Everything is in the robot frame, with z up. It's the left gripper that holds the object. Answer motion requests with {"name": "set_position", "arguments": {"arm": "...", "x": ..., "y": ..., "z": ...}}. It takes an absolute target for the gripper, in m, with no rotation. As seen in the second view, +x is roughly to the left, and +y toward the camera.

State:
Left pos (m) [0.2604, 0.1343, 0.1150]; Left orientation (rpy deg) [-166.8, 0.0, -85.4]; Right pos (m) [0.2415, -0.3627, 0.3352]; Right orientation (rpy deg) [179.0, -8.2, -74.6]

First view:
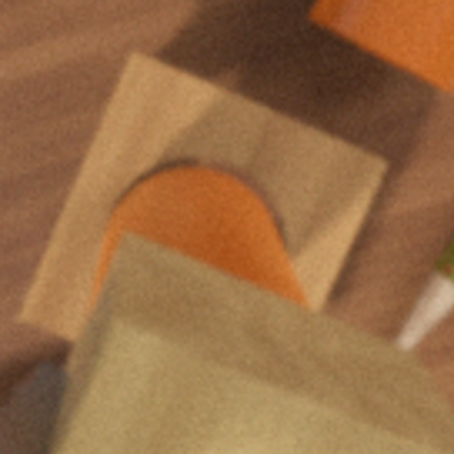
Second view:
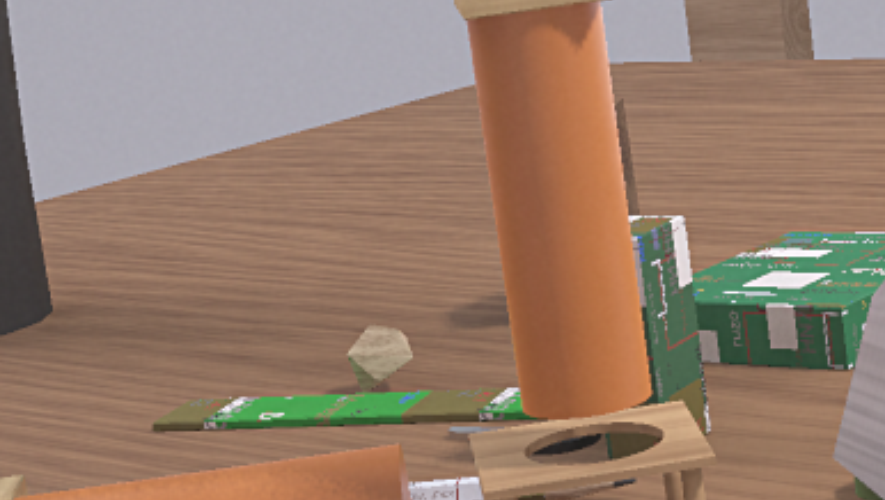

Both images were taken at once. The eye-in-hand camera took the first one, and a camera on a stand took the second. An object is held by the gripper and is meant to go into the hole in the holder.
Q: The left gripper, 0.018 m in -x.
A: {"name": "set_position", "arguments": {"arm": "left", "x": 0.2424, "y": 0.1343, "z": 0.1150}}
